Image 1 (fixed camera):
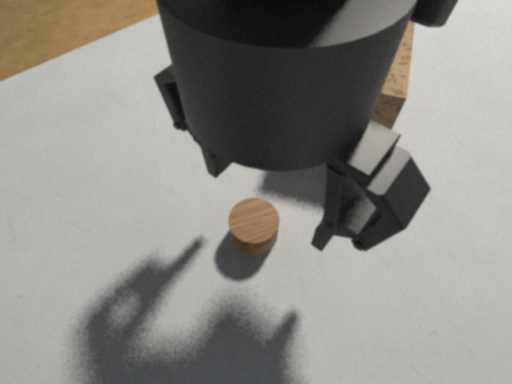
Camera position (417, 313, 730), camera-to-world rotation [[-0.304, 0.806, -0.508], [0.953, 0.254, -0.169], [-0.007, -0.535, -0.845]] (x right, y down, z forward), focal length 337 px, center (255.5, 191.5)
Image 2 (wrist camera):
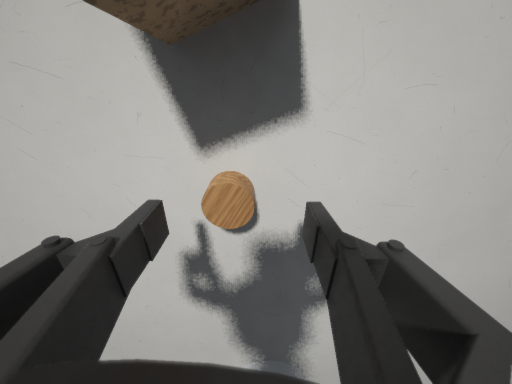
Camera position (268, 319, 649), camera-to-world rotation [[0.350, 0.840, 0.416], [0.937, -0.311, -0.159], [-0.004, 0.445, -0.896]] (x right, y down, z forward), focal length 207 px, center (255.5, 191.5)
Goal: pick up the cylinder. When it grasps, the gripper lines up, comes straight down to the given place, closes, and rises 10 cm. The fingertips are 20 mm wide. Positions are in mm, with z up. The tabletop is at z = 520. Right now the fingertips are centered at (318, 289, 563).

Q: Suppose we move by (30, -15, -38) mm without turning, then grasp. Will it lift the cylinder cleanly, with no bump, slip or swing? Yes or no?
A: No
